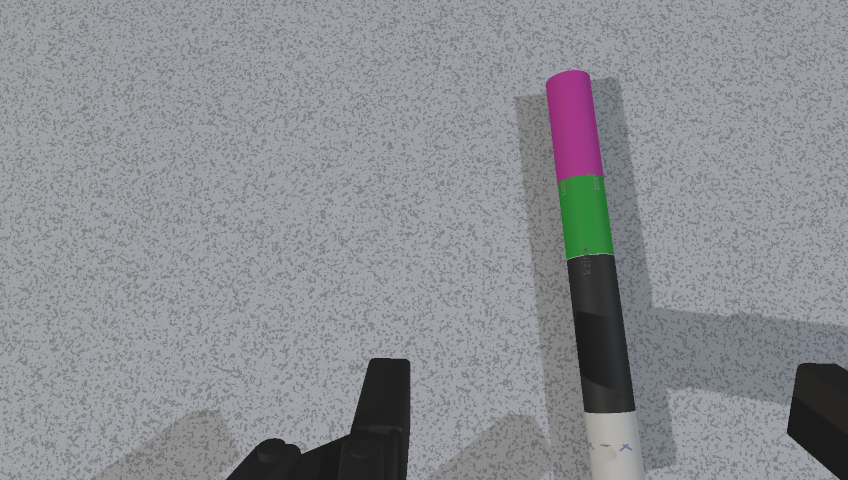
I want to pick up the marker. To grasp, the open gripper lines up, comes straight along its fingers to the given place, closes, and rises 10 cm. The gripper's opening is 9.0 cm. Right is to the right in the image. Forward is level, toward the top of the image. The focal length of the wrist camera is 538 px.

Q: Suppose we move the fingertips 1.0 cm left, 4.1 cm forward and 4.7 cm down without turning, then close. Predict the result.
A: It's held firmly, and lifts cleanly.

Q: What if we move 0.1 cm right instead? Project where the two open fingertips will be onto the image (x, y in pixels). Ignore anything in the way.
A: (413, 394) and (793, 399)

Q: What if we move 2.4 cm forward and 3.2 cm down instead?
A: (414, 308) and (710, 311)

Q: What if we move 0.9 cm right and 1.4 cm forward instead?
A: (447, 333) and (818, 337)
